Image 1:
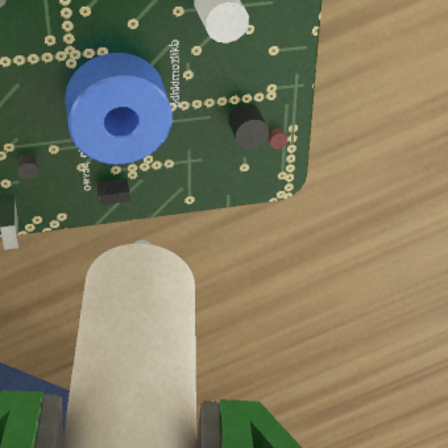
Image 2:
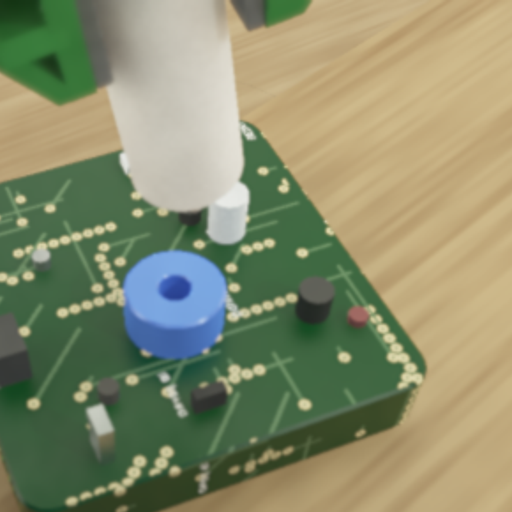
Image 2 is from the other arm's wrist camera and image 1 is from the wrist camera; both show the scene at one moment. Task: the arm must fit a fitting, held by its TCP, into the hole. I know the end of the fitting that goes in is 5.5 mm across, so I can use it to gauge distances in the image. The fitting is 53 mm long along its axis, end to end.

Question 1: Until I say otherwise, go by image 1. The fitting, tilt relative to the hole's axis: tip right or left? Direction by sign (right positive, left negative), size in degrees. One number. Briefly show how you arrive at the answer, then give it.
Tip at [142, 247]
30 mm back along its center line: [130, 434]
If it were straight, that would be at [182, 423]
The difference has a component of 52.9 px left
At about 9.03 px/mm, that's 52.9 / 9.03 = 5.9 mm
Its tail end leans asin(5.9 / 30) = 11° that way, so its tip points right
So: +11
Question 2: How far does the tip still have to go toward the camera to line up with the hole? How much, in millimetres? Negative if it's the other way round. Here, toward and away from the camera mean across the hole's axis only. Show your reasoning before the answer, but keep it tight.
Image 1: tip at [142, 247], hole at [121, 122]
Image 2: tip at [193, 203], hole at [174, 287]
Let g be the gap along the axis, d the offset away from image 1's camera, and s the offset to the right in image 1
s ≈ -1.1 mm
In image 1 it looks 18.0 mm out along the axis: 0.54 g + 0.84 d + 0.01 s = 18.0
In image 2 it looks 11.6 mm out along the axis: 0.67 g - 0.63 d + 0.39 s = 11.6
Solving: g = 23.8 mm, d = 6.2 mm
So: +6.2
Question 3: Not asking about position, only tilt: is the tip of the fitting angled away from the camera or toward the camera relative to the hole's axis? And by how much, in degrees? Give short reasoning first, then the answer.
If it were straight, the fitting would be seen about 42° from end-on
It's seen about 43° from end-on
Its tail end leans 43 - 42 = 1° away from the camera, so its tip points toward the camera
So: 1° toward
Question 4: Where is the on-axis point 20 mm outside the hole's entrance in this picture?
[138, 196]
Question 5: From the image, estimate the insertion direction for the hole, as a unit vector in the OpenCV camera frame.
[-0.19, -0.52, 0.83]
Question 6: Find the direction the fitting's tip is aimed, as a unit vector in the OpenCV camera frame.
[0.00, -0.56, 0.83]
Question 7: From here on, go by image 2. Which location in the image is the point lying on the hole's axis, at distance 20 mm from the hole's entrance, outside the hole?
[177, 194]
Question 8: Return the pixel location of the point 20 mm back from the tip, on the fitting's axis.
[171, 90]
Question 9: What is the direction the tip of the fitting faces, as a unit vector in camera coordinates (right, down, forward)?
[0.18, 0.45, 0.88]
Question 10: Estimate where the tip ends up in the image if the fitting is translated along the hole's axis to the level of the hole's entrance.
[188, 314]
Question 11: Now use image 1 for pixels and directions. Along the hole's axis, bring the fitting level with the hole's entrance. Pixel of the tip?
[121, 154]
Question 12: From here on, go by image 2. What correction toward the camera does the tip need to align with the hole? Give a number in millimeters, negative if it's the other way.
-5.8
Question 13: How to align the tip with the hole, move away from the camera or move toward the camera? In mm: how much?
5.8 mm away
